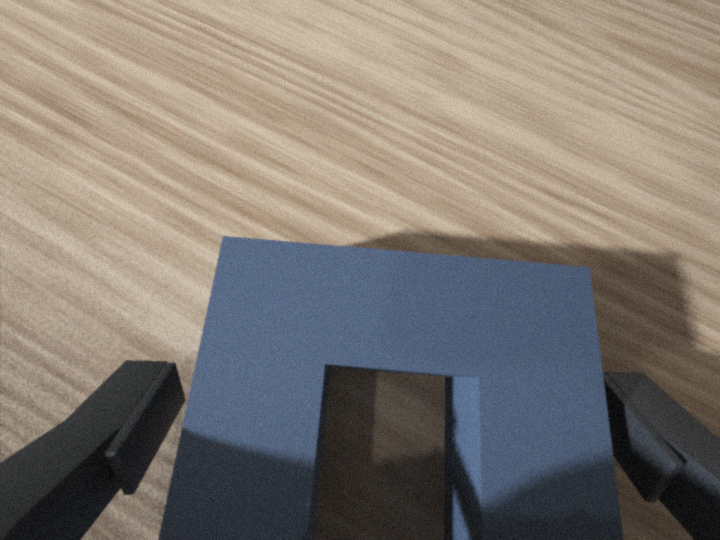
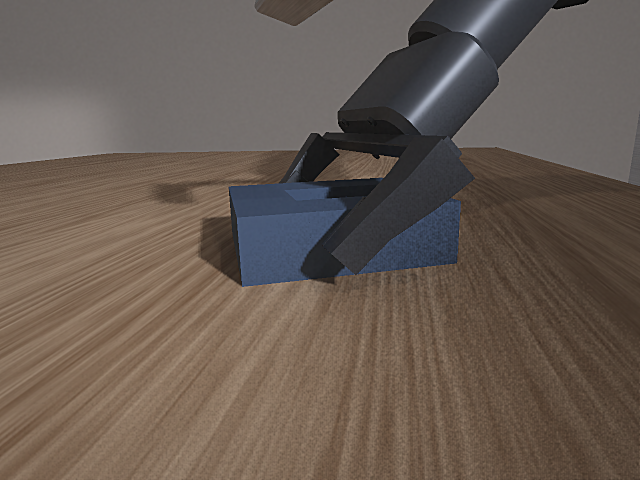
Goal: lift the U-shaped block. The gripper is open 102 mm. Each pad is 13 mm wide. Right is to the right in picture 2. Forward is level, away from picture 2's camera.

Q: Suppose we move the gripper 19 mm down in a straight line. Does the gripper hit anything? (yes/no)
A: yes
